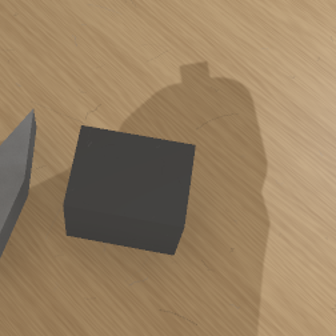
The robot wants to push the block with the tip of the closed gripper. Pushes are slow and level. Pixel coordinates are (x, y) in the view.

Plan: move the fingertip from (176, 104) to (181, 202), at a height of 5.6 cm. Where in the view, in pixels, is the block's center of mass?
(128, 191)

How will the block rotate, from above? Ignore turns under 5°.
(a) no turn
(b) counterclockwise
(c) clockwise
c
